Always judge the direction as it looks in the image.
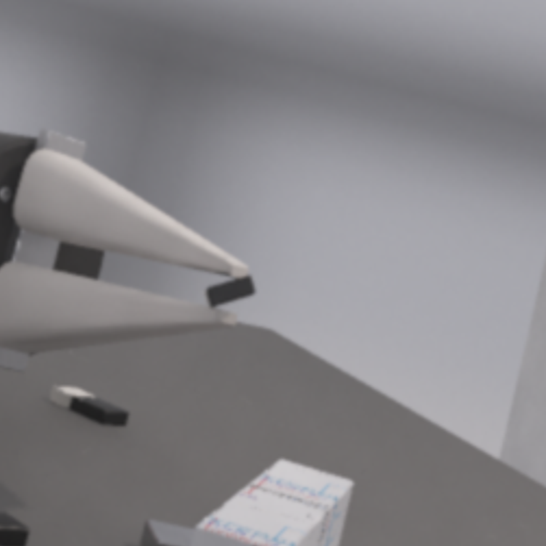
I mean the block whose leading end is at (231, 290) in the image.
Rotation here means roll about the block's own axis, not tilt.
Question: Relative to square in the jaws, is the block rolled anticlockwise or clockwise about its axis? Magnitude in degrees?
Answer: Anticlockwise, 30 deg
